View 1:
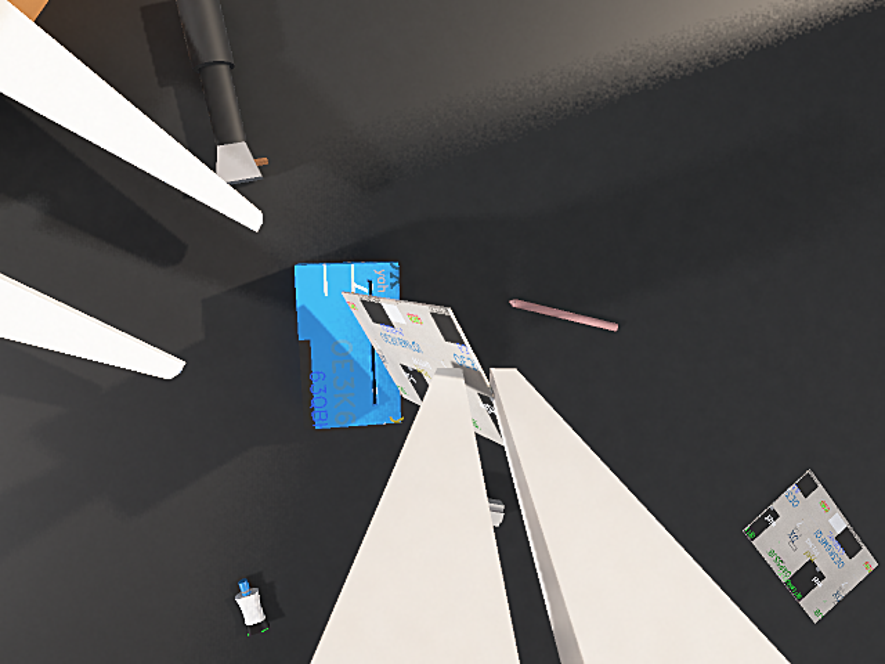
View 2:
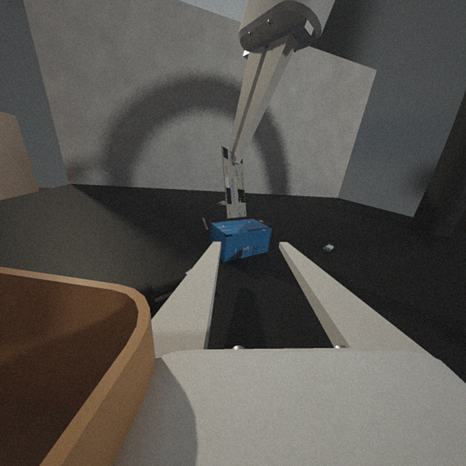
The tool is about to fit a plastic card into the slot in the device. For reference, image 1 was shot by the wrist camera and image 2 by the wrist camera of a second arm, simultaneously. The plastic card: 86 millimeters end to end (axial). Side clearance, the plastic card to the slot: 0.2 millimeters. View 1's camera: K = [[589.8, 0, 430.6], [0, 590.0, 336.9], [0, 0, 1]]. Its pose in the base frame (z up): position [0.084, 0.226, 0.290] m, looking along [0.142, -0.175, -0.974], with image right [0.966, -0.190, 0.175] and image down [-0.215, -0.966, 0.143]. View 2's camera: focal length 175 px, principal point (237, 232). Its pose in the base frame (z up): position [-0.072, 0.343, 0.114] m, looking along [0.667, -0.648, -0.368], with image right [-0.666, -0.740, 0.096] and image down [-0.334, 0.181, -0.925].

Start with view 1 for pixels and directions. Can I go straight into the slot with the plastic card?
No. Swing the plastic card's tail end 18° left, pivoting on its tip. Twist it 29° clockwise, as seen from its tail end. Then slide it straight in.

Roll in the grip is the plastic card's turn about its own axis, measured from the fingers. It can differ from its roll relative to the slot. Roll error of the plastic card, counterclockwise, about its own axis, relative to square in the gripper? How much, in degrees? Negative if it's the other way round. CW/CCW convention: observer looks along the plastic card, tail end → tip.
32

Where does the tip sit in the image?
(374, 346)

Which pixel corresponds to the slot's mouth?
(372, 343)

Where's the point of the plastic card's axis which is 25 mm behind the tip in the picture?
(399, 355)

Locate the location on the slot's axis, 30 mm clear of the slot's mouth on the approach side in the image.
(379, 354)

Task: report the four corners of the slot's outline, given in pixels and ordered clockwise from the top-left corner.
(368, 282), (372, 282), (376, 401), (373, 402)

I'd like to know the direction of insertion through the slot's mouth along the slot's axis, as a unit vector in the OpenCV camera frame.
[-0.18, -0.14, 0.97]

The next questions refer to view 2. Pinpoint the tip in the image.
(237, 217)

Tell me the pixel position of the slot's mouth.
(237, 223)

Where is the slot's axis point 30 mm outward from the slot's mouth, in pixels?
(239, 202)

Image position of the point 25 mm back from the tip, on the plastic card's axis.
(236, 198)

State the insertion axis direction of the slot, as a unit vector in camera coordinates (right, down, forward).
[-0.10, 0.93, 0.37]

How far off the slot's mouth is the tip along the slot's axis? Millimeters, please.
8.8 mm

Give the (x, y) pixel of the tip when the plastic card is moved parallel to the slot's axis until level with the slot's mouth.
(237, 223)

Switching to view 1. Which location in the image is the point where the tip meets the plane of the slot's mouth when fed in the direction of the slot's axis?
(372, 343)

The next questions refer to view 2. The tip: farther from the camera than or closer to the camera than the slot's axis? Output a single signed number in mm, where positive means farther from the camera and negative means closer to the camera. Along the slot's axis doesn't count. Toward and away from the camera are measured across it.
-0.1
